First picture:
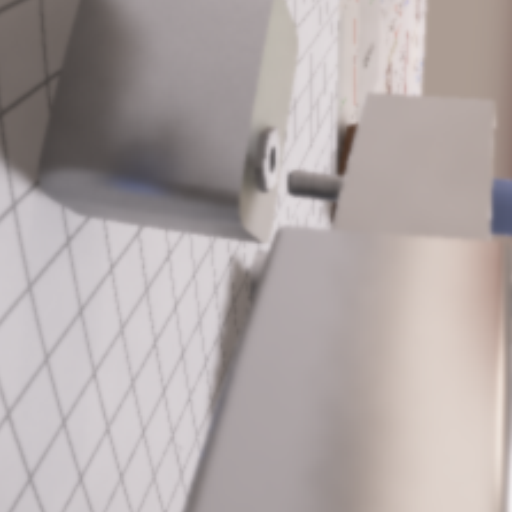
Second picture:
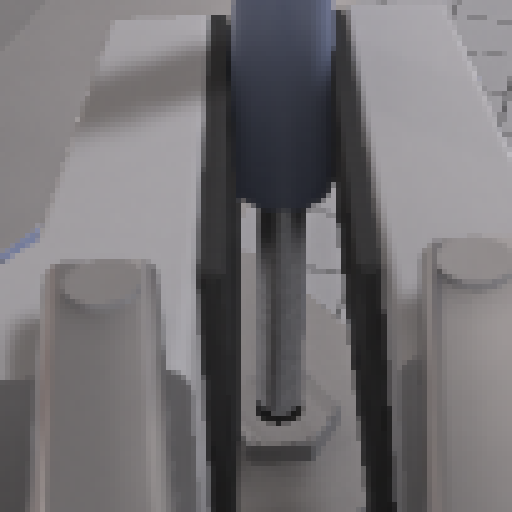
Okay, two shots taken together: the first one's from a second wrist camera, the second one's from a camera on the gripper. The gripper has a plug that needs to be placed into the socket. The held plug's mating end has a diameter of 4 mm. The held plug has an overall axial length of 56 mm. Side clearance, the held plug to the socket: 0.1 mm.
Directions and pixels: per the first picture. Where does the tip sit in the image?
[288, 182]
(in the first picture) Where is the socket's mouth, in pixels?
[272, 159]
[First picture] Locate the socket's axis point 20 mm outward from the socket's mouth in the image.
[403, 172]
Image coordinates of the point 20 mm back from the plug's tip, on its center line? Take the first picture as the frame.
[424, 199]
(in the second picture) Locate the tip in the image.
[280, 402]
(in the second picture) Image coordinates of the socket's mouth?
[279, 408]
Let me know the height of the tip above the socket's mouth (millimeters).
3.5 mm
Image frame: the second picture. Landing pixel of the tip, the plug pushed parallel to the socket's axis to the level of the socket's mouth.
[281, 443]
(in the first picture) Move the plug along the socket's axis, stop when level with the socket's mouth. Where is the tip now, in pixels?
[265, 179]
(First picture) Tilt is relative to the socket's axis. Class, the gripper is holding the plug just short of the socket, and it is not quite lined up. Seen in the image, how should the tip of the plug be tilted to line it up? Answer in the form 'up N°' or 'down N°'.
down 2°
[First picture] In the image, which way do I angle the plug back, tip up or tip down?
Tip down
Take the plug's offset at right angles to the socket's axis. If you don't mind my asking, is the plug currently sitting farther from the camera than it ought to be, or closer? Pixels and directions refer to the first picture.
closer
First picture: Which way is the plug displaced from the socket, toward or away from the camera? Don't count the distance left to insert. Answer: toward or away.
toward
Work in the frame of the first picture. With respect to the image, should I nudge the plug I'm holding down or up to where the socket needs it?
up
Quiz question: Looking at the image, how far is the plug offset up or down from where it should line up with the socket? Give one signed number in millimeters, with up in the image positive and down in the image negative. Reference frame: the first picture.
-3.1 mm
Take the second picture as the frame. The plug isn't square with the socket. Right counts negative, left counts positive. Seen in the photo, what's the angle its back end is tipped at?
-3°
